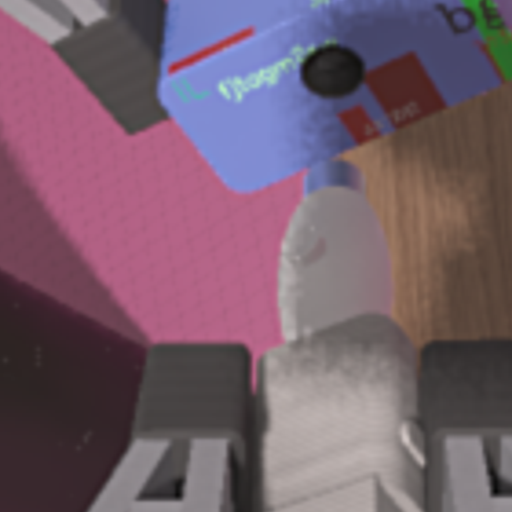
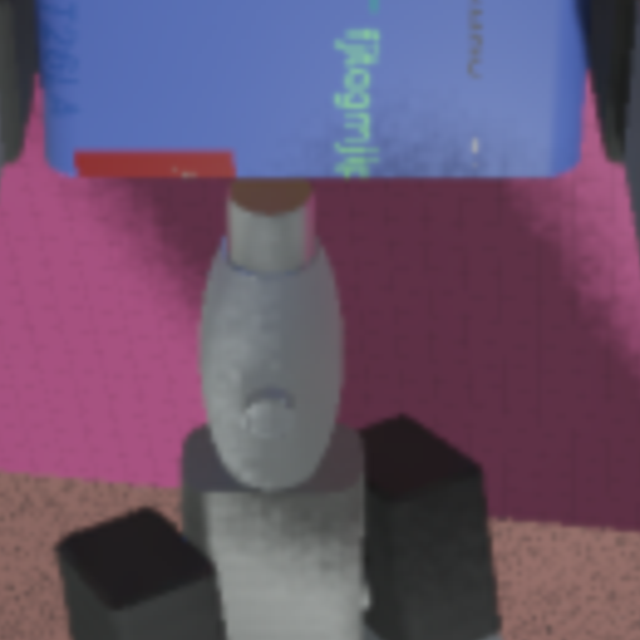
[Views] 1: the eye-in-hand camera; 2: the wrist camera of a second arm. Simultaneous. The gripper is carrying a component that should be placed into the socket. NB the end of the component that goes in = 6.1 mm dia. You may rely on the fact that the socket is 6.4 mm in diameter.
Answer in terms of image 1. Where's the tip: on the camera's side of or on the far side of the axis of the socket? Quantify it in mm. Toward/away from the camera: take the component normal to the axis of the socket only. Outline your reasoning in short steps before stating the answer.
Image 1: tip at (334, 182), socket at (332, 72)
Image 2: tip at (270, 191), socket at (310, 116)
Let g be the gap along the axis, d the offset away from image 1's camera, and s the offset to the right in image 1
s ≈ 0.0 mm
In image 1 it looks 10.5 mm out along the axis: 0.59 g + 0.81 d = 10.5
In image 2 it looks 5.2 mm out along the axis: 0.84 g - 0.47 d - 0.25 s = 5.2
Solving: g = 9.6 mm, d = 6.0 mm
Answer: 6.0 mm to the far side

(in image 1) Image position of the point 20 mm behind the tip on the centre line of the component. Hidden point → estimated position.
(335, 328)

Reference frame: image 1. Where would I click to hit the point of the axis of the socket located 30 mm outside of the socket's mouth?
(335, 282)

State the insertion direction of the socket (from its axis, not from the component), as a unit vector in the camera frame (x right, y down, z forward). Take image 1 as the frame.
[-0.01, -0.73, 0.68]

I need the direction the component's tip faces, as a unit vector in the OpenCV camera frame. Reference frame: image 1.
[-0.01, -0.73, 0.68]

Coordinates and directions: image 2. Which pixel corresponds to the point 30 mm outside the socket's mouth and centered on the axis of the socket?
(310, 469)

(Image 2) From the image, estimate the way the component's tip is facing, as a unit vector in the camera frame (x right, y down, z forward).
[0.00, -0.89, -0.45]

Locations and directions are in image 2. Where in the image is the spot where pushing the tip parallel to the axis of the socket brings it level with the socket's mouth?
(268, 74)

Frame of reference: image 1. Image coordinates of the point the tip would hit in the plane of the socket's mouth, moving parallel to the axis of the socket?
(333, 121)
